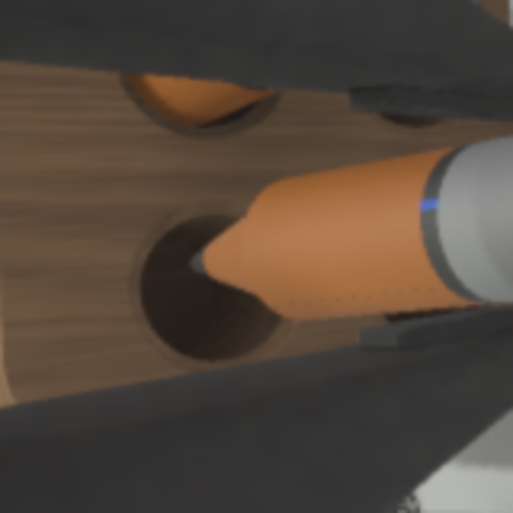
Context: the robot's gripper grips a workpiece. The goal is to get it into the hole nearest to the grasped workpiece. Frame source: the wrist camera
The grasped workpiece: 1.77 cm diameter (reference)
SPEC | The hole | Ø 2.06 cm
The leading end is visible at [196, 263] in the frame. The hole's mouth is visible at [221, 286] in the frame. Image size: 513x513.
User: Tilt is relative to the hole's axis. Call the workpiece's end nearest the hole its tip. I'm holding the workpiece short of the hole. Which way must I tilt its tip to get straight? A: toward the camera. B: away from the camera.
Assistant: B

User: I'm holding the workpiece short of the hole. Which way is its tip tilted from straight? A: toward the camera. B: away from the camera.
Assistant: A

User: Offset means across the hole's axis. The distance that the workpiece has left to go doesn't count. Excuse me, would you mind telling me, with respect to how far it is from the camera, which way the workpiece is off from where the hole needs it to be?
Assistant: Too near the camera

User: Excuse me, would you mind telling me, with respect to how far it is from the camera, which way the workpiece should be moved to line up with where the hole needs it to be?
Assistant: Farther from the camera
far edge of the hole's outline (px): [292, 272]
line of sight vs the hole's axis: 19 deg
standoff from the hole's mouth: 6 mm
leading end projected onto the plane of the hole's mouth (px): [181, 266]
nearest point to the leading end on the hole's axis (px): [237, 284]
